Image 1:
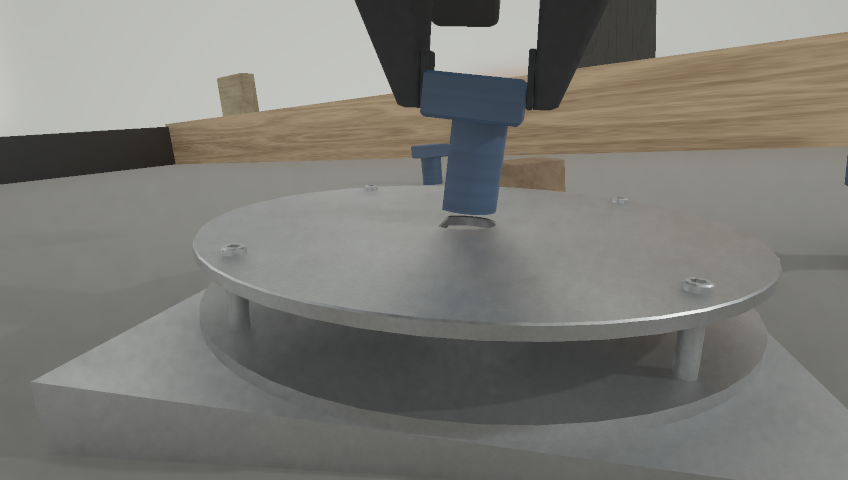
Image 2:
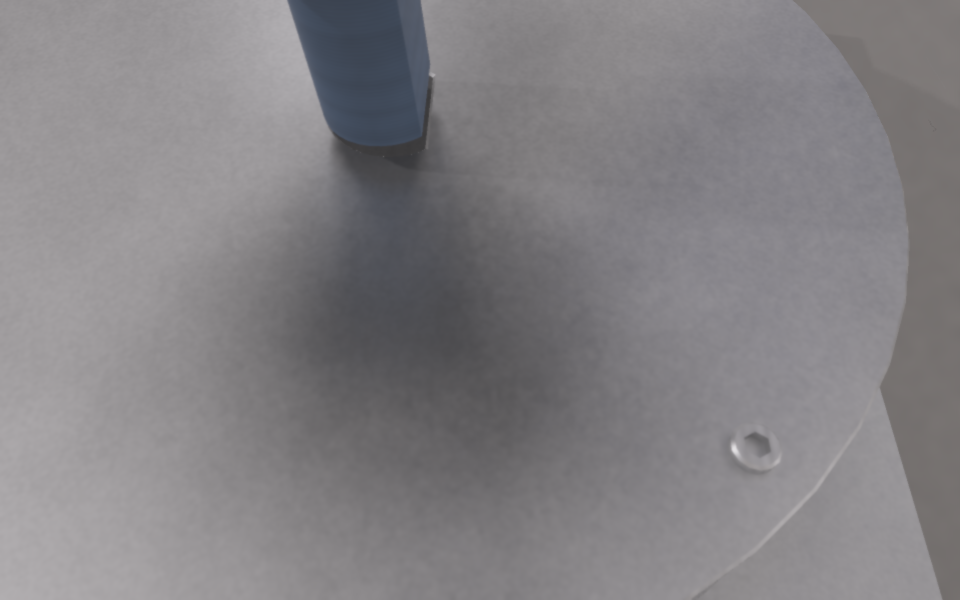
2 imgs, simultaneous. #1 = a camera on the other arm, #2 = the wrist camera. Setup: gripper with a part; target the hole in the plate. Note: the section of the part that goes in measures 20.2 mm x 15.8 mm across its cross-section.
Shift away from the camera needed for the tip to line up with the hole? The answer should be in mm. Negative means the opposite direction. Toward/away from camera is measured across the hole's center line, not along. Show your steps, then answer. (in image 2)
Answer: Image 2: tip at [388, 99], hole at [392, 108]
Image 1: tip at [464, 207], hole at [463, 222]
Let g be the gap along the axis, d the offset away from image 2's camera, and s the offset to the right in image 2
s ≈ -0.4 mm
In image 2 it looks 1.3 mm out along the axis: 0.75 g + 0.66 d = 1.3
In image 1 it looks 4.8 mm out along the axis: 0.98 g - 0.21 d - 0.01 s = 4.8
Solving: g = 4.3 mm, d = -2.9 mm
So: 2.9

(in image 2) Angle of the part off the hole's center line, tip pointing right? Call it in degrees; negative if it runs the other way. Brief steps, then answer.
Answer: Tip at [388, 99]
10 mm back along its center line: [376, 43]
If it were straight, that would be at [382, 44]
The difference has a component of 5.8 px left
At about 7.15 px/mm, that's 5.8 / 7.15 = 0.8 mm
Its tail end leans asin(0.8 / 10) = 5° that way, so its tip points right
So: 5

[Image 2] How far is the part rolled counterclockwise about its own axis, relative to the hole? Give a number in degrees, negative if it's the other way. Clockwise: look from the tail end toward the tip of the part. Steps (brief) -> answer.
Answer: Across its tip, its midline runs from [337, 101] to [440, 98]
Matched to the hole, that would run from [337, 101] to [440, 98]
So it's rolled about 0°
So: 0

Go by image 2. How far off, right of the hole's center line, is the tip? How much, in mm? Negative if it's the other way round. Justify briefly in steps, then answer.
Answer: Tip at [388, 99], hole at [392, 108]
Gap along the axis ≈ 4.3 mm
Pushed straight in, it lands at [391, 121]
Its miss has a component of 2.7 px left
Scale that way ≈ 6.37 px/mm
Offset = 2.7 / 6.37 = 0.4 mm
So: -0.4
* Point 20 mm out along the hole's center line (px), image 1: [465, 157]
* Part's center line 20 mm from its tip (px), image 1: [472, 143]
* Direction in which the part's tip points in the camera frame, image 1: [-0.10, 0.95, 0.28]
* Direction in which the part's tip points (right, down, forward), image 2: [0.07, 0.57, 0.82]
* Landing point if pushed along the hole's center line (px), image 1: [464, 220]

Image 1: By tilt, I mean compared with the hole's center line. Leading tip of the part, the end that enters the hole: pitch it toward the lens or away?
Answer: Toward the lens
